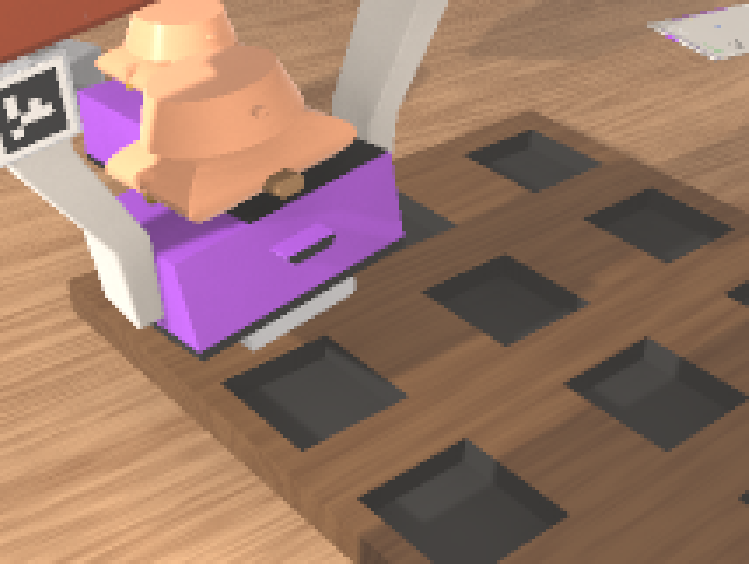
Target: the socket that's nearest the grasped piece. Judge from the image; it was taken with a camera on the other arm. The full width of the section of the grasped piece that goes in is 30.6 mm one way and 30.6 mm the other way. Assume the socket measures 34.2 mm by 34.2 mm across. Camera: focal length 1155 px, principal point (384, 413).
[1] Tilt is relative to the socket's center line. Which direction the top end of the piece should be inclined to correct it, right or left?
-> It should be inclined to the right.

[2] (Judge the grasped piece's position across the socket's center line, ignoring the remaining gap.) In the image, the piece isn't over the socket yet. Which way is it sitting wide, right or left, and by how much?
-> Left, 11 mm

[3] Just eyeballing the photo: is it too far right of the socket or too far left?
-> It's too far left.

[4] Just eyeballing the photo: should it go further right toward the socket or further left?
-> It should go further right.
